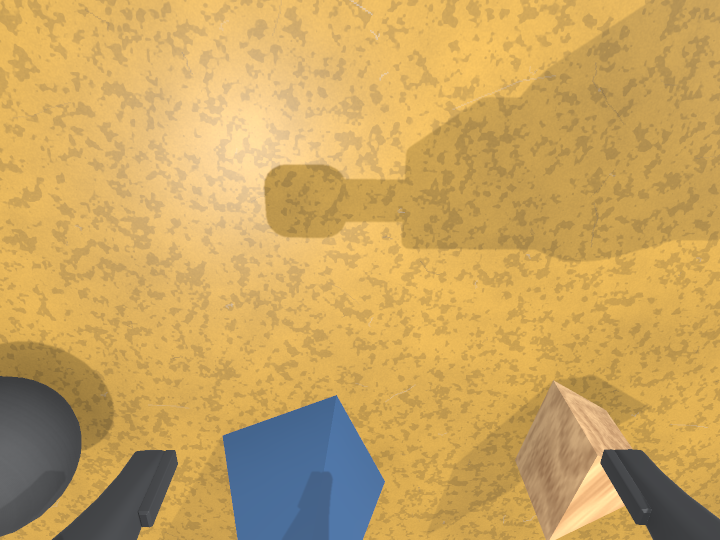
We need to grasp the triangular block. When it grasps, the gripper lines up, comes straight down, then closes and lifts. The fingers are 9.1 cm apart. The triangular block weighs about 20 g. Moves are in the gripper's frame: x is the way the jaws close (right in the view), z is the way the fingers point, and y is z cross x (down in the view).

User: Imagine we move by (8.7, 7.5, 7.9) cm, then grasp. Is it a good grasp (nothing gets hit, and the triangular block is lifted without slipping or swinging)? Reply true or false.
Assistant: true

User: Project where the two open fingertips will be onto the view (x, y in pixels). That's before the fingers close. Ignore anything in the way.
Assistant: (468, 447) and (680, 447)
